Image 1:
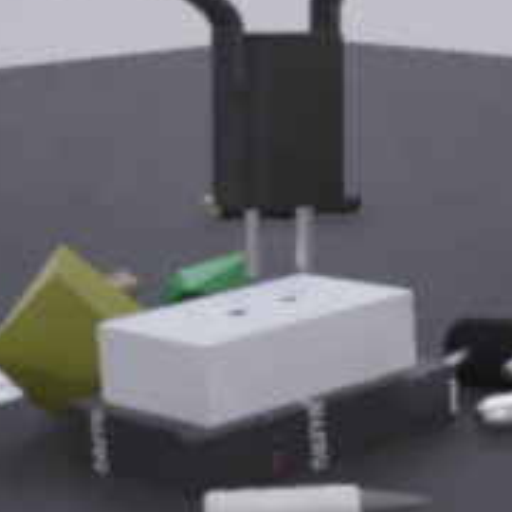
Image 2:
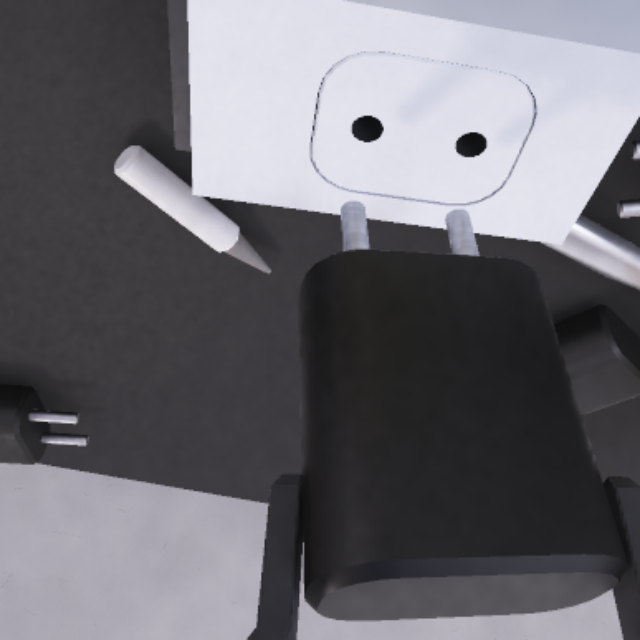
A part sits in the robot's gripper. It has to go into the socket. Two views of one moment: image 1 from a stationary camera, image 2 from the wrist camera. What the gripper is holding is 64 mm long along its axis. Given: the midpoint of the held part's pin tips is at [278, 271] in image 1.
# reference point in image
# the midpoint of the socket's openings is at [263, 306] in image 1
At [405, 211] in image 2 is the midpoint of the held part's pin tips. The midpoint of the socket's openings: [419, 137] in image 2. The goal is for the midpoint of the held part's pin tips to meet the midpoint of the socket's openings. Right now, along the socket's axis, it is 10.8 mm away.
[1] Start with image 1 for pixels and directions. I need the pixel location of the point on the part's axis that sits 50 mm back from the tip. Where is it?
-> [279, 84]

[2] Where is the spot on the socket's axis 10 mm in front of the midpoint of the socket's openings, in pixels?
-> [261, 270]

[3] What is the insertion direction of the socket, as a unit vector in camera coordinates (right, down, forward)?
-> [0.06, 0.98, 0.17]

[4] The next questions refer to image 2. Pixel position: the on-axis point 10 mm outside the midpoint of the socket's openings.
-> [422, 174]

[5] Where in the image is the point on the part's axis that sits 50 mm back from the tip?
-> [449, 484]

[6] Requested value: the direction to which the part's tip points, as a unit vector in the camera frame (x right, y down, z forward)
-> [-0.08, -0.78, 0.61]

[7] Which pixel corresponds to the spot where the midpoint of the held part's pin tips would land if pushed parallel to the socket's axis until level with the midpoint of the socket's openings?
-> [403, 171]

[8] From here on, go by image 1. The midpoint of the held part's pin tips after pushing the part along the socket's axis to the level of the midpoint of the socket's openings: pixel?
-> [280, 310]

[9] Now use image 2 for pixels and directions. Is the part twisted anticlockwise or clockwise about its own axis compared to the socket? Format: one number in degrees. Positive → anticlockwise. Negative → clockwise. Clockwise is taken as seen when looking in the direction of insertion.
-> 0.1

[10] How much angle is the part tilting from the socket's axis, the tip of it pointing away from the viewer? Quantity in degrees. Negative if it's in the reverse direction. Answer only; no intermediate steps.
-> -1.4

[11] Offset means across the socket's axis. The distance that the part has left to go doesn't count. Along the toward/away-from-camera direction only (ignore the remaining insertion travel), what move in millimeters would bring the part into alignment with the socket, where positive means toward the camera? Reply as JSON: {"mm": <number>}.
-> {"mm": 7.5}

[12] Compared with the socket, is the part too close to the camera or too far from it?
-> Too far

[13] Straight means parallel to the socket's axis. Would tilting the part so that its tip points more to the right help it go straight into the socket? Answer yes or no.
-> yes

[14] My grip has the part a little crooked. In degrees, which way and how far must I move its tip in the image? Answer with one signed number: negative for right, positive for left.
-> -4.7°

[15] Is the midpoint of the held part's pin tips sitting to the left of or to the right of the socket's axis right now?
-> left

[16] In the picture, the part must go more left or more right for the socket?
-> More right

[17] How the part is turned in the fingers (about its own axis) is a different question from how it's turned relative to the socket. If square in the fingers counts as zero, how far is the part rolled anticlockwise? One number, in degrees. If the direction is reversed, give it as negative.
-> -9.8
